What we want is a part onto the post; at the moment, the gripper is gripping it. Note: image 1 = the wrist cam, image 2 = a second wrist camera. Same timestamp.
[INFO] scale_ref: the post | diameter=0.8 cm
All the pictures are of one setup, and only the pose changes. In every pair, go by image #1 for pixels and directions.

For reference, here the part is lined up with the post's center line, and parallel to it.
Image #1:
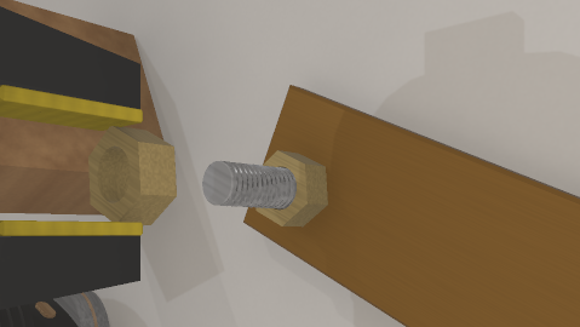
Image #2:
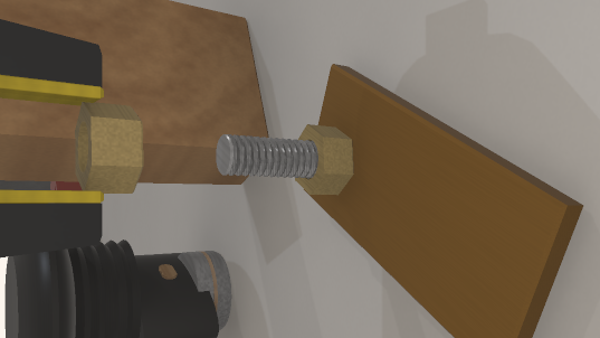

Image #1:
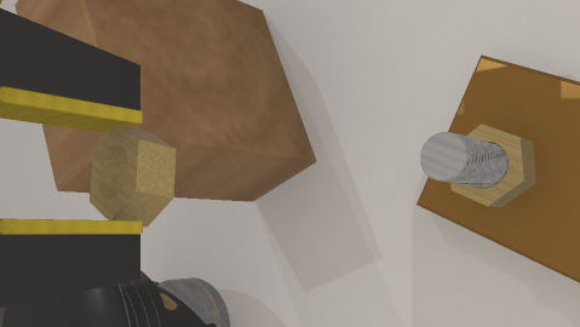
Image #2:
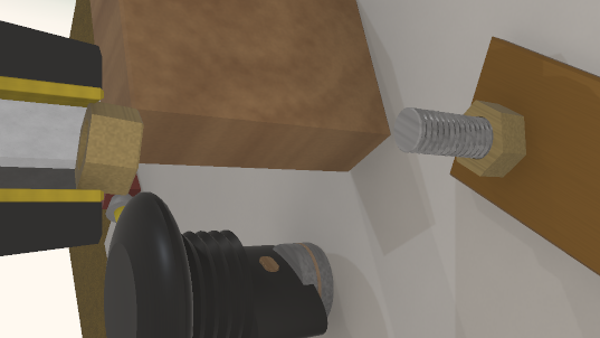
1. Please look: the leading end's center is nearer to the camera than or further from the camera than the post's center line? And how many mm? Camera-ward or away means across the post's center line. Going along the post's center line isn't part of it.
Further, 31.1 mm
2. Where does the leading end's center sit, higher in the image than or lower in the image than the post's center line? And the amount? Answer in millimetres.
Lower, 9.3 mm
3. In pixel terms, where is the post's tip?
x=442, y=156
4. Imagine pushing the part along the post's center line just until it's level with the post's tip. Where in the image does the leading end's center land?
x=283, y=190

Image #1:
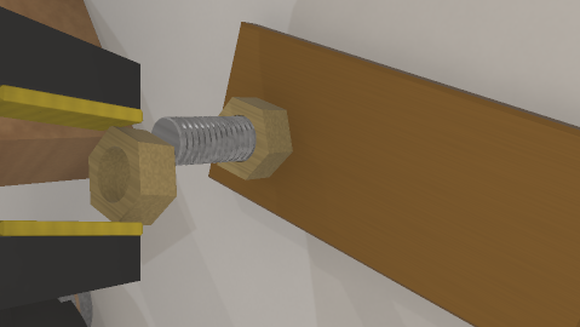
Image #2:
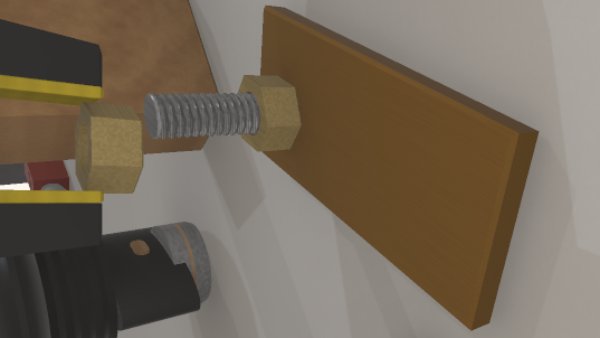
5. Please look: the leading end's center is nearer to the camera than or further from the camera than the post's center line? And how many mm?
Further, 0.5 mm
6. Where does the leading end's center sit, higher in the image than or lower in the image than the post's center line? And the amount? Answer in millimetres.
Lower, 5.4 mm
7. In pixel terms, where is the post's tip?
x=165, y=141
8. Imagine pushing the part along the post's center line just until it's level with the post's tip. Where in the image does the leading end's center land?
x=166, y=176

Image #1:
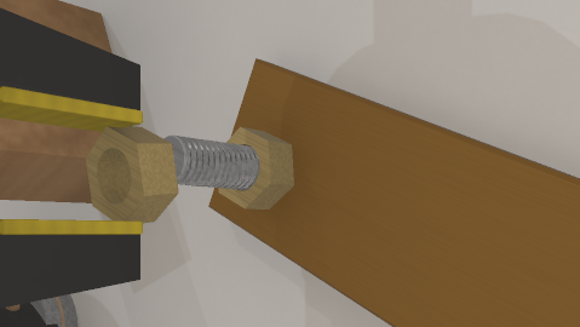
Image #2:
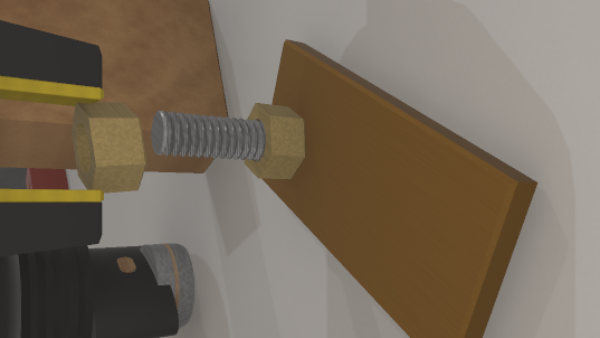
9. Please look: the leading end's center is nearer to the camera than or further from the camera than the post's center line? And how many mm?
Further, 0.1 mm
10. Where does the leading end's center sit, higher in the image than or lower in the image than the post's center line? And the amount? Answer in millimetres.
Lower, 2.6 mm
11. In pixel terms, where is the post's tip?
x=169, y=159
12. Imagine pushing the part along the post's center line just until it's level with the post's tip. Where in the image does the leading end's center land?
x=167, y=175

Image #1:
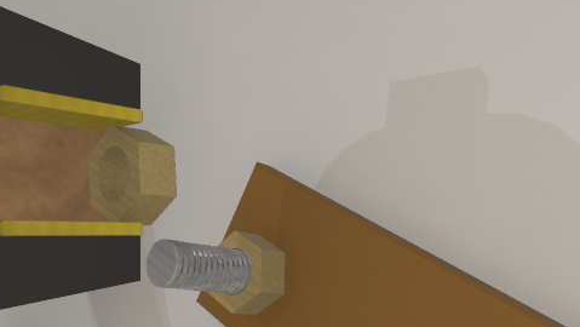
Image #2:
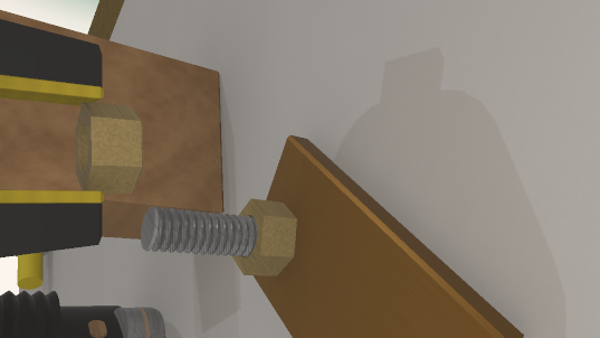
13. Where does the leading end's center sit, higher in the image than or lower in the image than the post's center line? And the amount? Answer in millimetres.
Higher, 12.8 mm
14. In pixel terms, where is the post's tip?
x=160, y=263
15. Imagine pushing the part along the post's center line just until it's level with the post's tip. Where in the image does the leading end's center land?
x=169, y=182
